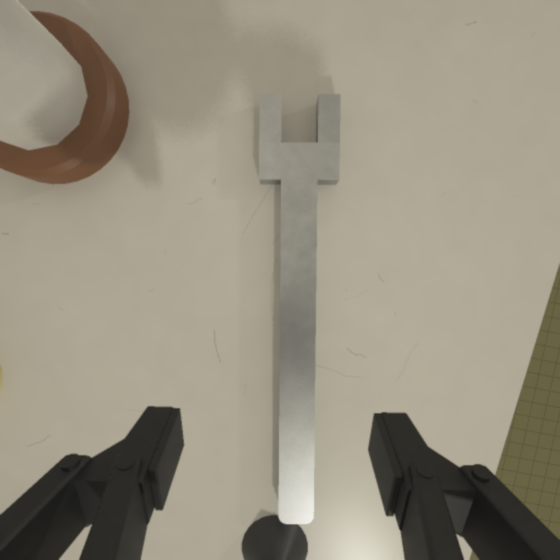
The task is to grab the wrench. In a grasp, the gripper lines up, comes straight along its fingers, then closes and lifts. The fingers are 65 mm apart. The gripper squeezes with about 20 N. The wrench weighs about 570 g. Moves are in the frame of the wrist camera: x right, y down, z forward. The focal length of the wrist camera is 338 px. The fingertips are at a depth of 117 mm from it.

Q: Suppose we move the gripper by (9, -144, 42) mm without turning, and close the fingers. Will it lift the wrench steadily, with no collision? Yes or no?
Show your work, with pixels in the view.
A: Open fingertips: (228, 82) and (366, 85)
Their height above the table: 44 mm
Way in: clear.
Between the pads: nothing. They close 31 mm short of it.
Answer: No
